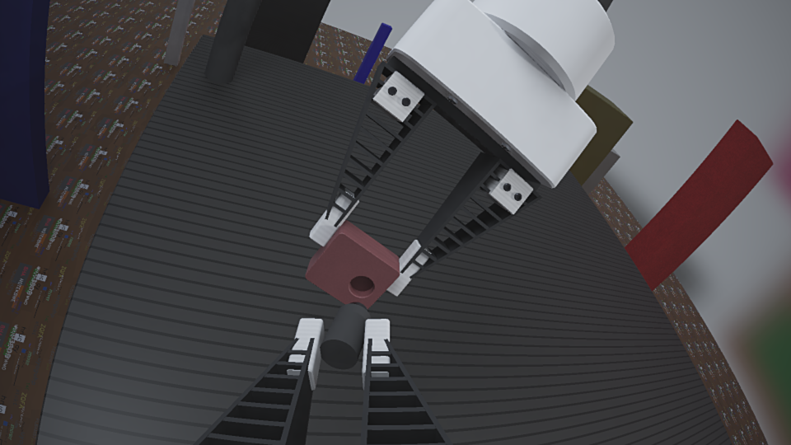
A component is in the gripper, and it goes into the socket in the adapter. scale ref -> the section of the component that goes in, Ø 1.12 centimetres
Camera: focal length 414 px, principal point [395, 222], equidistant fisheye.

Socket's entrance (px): [361, 287]
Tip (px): [357, 310]
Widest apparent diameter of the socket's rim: 25 px
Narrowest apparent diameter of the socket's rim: 21 px
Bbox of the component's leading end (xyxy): [347, 301, 367, 319]
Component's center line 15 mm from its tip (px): [348, 331]
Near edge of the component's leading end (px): [358, 302]
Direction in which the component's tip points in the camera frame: [0.17, -0.39, 0.90]
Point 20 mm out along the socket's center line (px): [359, 309]
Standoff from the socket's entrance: 31.9 mm
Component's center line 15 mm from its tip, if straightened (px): [355, 332]
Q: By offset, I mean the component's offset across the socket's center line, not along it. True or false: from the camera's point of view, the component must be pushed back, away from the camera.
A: True
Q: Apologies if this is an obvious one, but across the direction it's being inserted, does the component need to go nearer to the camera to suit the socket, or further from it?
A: further
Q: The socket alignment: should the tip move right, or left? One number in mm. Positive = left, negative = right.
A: -0.8
